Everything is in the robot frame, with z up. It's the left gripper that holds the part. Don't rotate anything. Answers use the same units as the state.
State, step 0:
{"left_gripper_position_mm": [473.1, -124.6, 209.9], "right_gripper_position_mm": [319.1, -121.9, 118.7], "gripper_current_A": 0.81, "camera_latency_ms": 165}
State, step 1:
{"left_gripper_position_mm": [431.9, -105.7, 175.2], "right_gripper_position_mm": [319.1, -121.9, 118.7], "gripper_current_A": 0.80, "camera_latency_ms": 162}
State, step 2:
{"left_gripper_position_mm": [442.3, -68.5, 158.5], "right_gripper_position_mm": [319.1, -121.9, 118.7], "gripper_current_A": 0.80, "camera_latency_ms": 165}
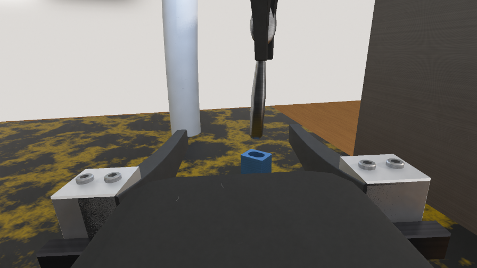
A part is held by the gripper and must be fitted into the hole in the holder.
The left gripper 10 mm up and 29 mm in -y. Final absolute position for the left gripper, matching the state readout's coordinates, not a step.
[442.3, -97.5, 168.5]
